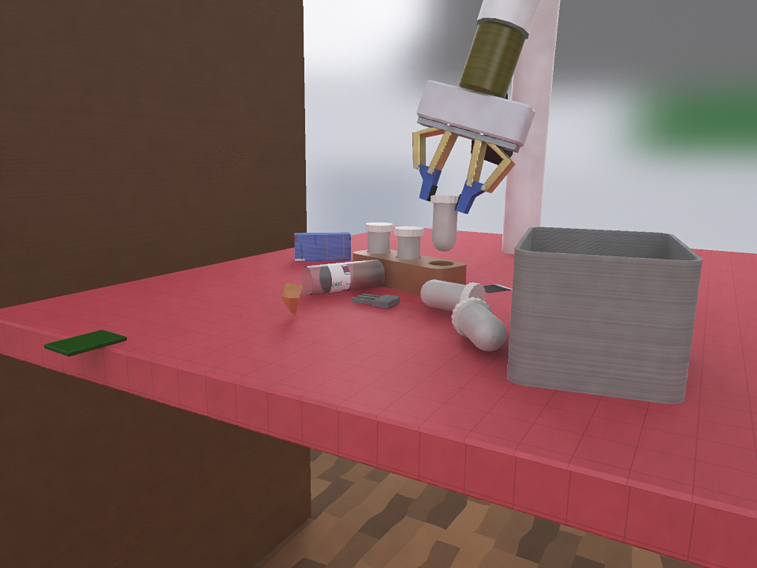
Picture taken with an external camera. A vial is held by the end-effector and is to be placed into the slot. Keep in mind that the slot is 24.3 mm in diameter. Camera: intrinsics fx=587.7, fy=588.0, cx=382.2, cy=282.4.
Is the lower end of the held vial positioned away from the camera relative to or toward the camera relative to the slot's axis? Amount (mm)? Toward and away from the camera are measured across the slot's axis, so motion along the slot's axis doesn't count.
Can't tell exactly from this view: somewhere between 3 mm toward and 20 mm away. A closer look or another angle would help.
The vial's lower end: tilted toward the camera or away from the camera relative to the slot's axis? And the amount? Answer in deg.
toward, 5.4 degrees
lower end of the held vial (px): (443, 251)
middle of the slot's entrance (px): (441, 263)
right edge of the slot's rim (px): (453, 263)
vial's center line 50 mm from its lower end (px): (445, 200)
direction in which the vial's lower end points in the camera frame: [-0.03, 0.99, 0.12]
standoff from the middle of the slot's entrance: 10 mm
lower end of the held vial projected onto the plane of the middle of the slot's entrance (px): (443, 261)
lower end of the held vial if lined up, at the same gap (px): (441, 252)
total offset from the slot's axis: 9 mm
